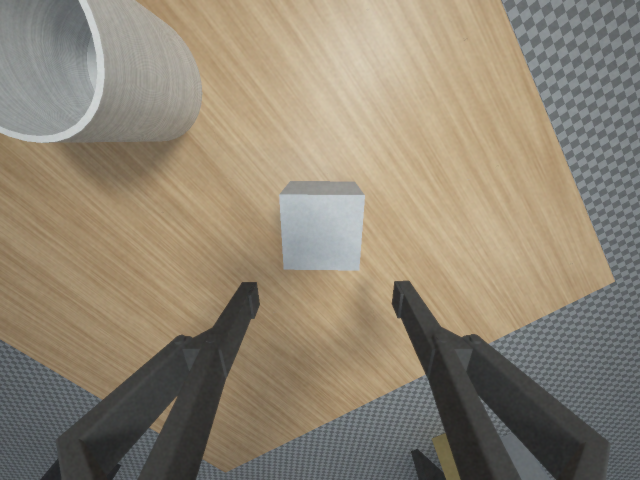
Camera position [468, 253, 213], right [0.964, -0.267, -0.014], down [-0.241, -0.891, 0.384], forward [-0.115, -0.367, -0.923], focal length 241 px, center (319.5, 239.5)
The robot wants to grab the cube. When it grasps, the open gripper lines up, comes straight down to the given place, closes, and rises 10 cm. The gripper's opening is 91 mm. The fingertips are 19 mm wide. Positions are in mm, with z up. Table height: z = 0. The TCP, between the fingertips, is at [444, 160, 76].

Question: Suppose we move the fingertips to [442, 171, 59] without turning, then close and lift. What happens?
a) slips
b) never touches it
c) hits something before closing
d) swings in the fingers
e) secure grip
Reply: b
